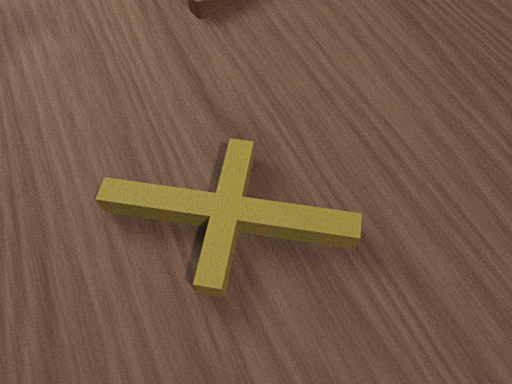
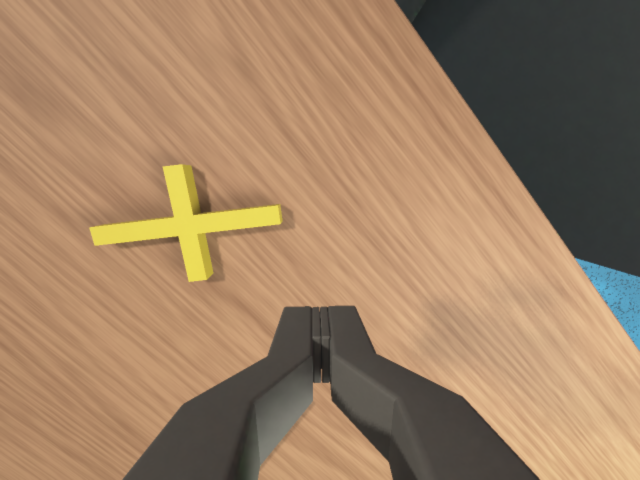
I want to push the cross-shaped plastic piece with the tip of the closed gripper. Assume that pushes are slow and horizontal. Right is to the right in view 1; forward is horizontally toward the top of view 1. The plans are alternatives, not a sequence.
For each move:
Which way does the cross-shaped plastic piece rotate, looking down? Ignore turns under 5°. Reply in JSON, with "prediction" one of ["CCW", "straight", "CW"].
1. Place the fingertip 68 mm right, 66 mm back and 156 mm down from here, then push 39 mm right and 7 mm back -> {"prediction": "CCW"}
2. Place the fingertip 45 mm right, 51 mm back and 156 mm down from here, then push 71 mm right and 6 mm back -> {"prediction": "CCW"}
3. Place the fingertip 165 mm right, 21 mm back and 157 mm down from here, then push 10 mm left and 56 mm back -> {"prediction": "CW"}
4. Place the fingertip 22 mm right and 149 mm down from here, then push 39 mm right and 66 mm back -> {"prediction": "CCW"}
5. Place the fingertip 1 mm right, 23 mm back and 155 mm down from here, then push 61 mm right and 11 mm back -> {"prediction": "straight"}
